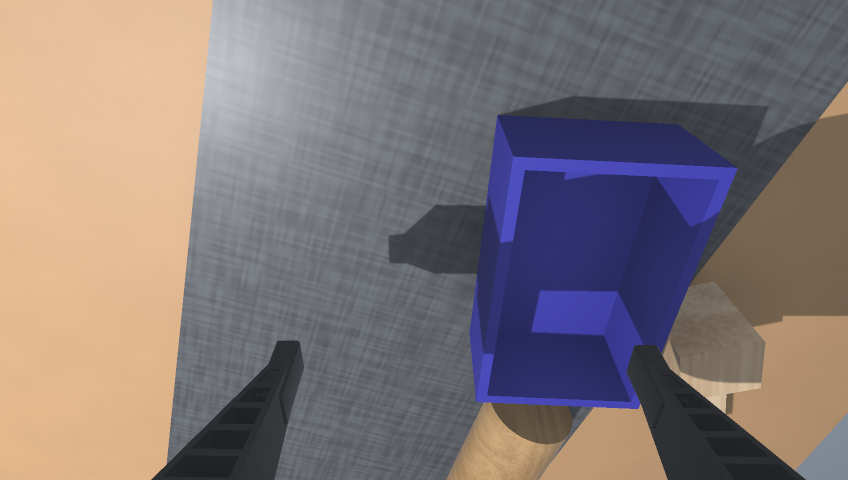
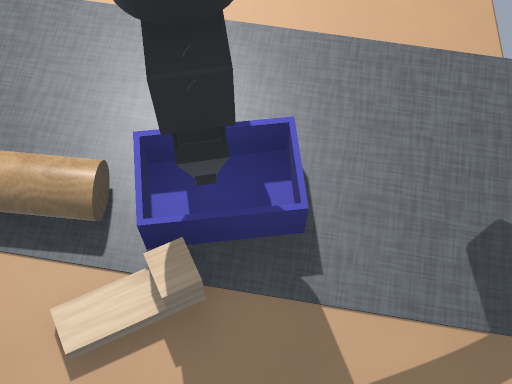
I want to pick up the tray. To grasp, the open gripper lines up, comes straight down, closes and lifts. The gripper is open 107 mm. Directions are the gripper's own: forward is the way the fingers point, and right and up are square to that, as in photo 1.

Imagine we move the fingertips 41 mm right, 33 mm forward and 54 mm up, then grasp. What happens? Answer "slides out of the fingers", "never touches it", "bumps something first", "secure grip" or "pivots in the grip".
secure grip

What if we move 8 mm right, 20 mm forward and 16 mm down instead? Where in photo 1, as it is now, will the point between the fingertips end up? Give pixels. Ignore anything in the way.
(481, 348)

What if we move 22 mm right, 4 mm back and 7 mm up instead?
(536, 349)
